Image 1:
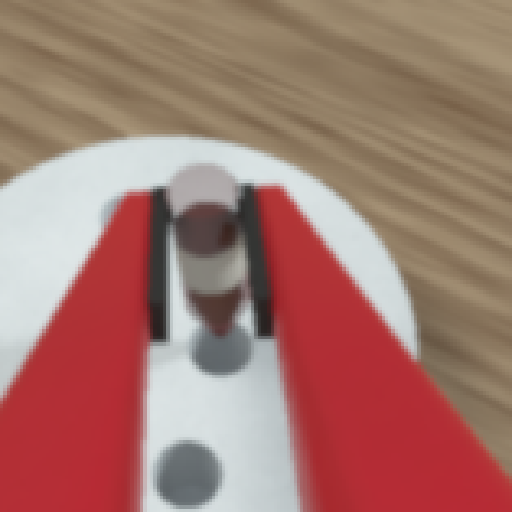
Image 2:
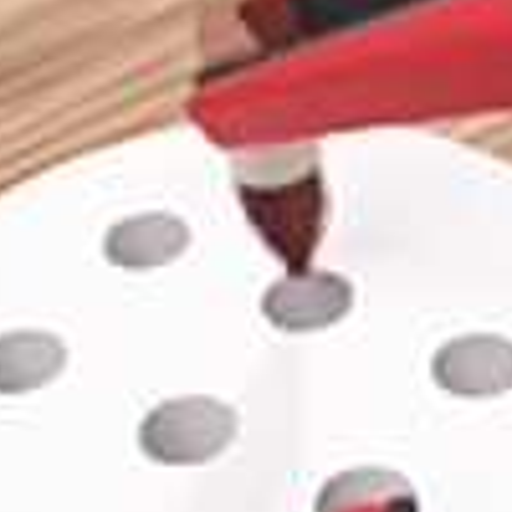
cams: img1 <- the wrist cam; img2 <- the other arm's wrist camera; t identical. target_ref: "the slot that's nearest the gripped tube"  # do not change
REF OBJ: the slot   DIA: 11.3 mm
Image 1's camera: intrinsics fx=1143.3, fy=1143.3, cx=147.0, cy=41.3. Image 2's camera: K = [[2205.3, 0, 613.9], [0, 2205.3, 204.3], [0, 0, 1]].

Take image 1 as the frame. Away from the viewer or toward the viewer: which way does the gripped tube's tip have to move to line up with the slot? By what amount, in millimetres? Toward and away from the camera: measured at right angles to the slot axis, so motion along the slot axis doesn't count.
0.6 mm toward
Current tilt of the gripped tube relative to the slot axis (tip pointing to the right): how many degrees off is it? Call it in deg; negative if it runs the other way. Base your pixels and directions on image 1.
3
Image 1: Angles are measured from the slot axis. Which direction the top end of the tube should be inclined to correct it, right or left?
It should be inclined to the right.
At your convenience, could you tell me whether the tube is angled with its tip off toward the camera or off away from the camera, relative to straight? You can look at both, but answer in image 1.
Toward
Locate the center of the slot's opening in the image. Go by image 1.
[220, 346]
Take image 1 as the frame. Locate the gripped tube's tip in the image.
[221, 330]
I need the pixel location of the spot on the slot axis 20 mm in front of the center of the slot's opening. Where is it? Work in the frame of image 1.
[217, 280]
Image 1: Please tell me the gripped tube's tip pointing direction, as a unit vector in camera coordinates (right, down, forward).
[0.12, 0.74, 0.67]
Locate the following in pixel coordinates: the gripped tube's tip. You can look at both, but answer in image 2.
[299, 272]
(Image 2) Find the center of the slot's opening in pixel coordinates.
[307, 300]
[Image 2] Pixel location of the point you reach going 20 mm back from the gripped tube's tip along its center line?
[271, 142]
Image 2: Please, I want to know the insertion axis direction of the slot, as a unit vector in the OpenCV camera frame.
[0.01, 0.76, 0.65]
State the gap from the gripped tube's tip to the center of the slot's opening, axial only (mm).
4.1
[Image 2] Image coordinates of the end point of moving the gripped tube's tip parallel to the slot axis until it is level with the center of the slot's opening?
[302, 298]
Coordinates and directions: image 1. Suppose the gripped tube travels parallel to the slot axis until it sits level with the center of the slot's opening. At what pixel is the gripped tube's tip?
[222, 343]
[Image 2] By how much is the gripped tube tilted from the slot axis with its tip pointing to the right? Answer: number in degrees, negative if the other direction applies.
3
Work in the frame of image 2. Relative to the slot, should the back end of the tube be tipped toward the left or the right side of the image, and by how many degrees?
Toward the right side, 3 degrees
